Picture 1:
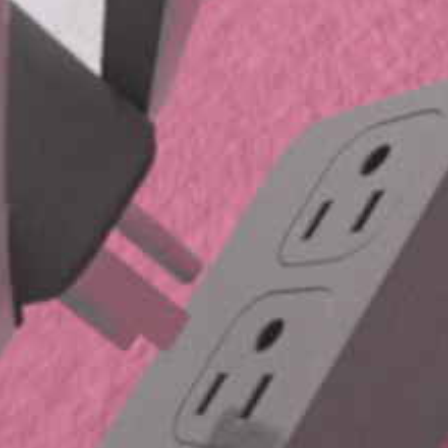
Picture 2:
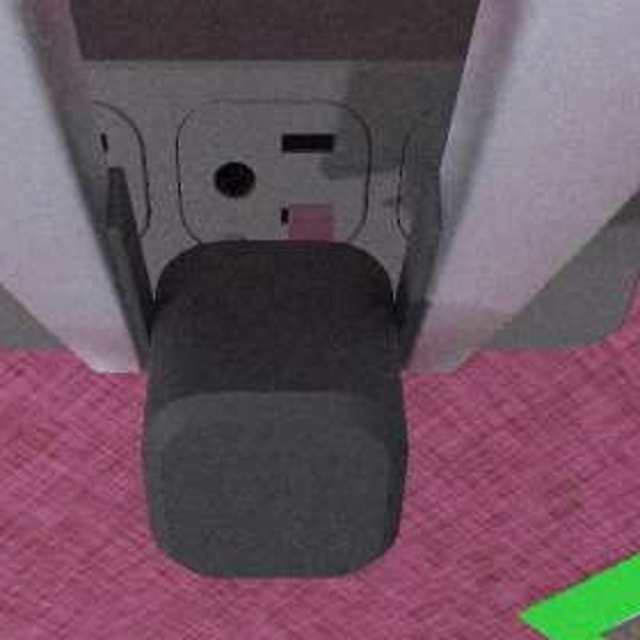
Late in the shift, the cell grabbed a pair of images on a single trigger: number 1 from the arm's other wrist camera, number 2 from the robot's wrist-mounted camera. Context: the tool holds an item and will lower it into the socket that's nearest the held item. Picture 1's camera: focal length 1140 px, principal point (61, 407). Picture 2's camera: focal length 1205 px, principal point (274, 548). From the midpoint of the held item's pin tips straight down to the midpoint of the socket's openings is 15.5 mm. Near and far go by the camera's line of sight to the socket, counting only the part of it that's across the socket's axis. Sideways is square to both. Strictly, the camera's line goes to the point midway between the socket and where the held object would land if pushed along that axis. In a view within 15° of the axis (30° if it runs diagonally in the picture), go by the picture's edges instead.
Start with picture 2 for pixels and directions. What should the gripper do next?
It's lined up and straight, so guide it straight in.
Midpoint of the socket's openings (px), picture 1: (249, 366)
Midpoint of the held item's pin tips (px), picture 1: (174, 306)
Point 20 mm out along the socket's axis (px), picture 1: (153, 288)
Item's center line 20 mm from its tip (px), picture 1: (71, 223)
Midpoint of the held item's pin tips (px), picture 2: (273, 244)
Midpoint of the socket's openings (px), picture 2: (273, 180)
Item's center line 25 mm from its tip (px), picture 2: (274, 360)
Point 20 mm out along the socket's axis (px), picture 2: (273, 261)
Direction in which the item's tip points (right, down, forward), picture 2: [0.00, -0.77, 0.64]
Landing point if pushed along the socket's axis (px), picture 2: (273, 182)
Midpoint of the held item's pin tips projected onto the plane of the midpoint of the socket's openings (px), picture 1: (248, 366)
